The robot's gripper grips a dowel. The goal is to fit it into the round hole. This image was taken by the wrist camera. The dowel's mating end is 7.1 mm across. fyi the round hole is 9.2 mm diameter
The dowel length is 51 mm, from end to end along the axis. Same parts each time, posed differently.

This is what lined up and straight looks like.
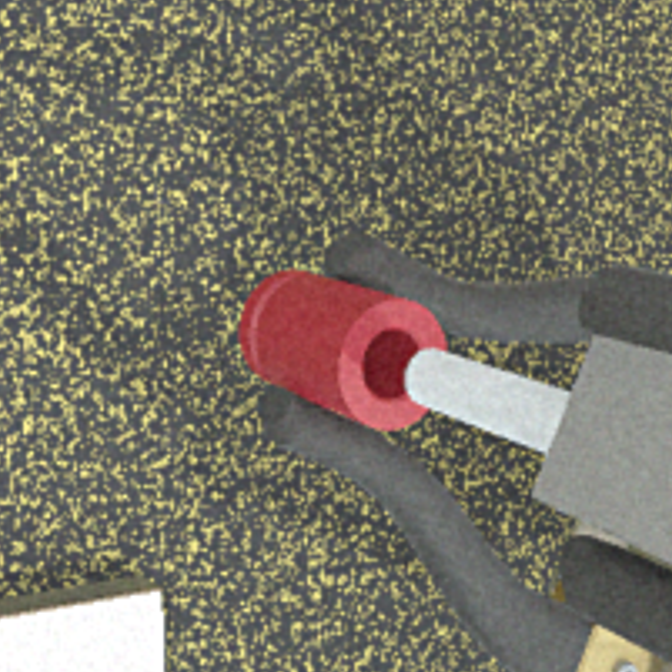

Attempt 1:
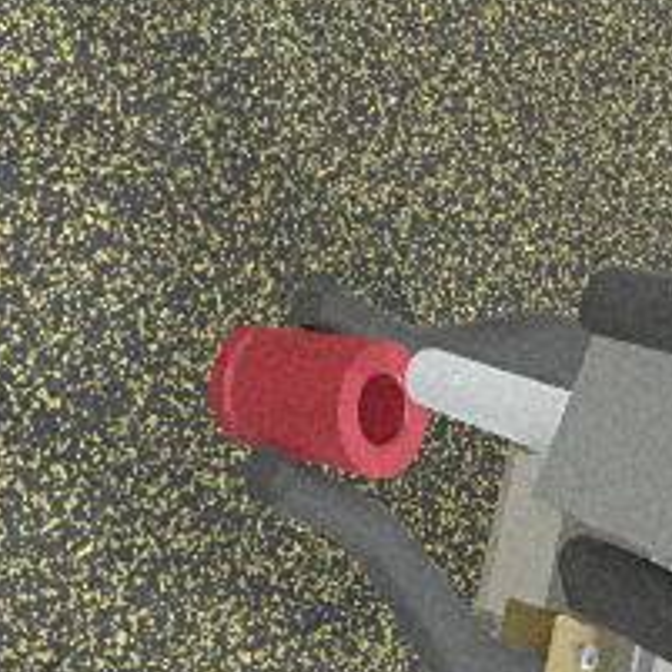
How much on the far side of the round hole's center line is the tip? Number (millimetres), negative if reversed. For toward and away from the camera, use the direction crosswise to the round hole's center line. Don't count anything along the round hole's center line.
+1

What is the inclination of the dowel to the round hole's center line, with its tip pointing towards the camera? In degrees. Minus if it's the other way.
-10

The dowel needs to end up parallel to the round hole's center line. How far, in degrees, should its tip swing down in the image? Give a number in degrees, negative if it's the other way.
+8
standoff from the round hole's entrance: 5 mm

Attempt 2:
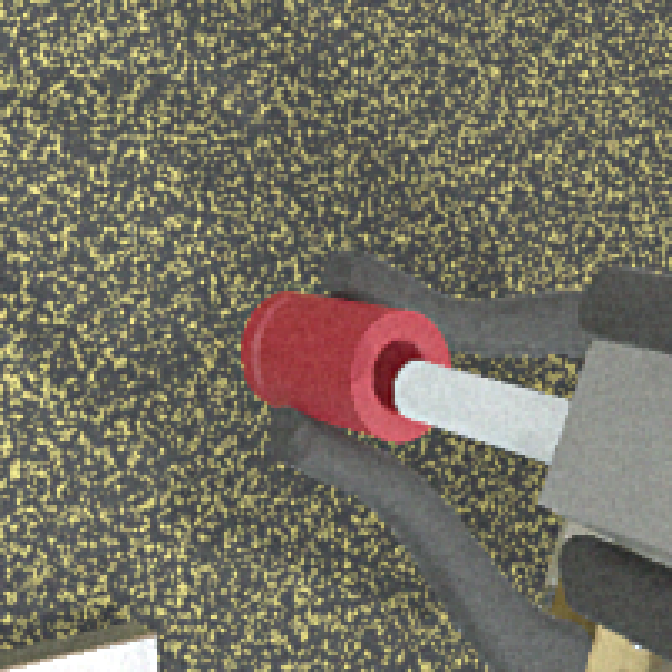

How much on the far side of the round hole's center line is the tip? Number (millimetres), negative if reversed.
-4

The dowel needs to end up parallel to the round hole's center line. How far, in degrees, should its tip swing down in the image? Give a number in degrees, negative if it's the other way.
+2
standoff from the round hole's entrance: 6 mm
